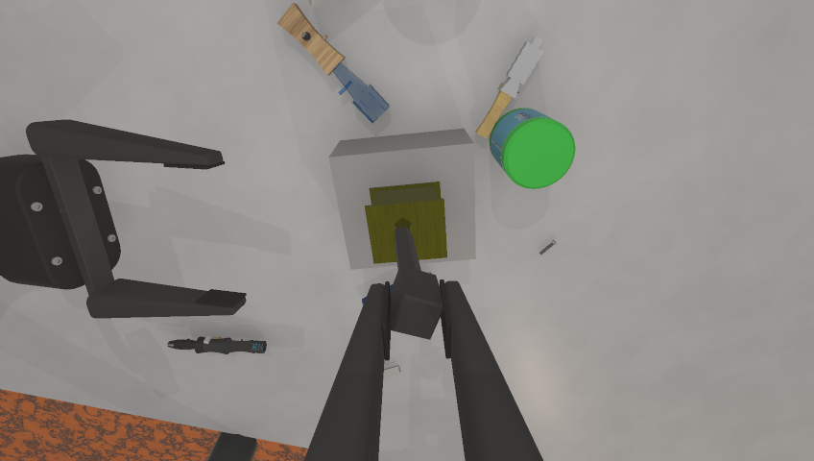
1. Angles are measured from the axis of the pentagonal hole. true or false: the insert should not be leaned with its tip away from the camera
true
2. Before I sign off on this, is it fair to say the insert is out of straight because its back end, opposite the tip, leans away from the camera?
No
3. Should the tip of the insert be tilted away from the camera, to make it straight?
No
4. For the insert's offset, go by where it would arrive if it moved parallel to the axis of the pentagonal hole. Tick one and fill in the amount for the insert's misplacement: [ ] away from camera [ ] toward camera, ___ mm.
Toward camera, 2.6 mm
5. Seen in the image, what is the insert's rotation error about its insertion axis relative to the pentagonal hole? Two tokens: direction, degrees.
clockwise 25
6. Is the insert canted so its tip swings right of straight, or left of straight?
Left
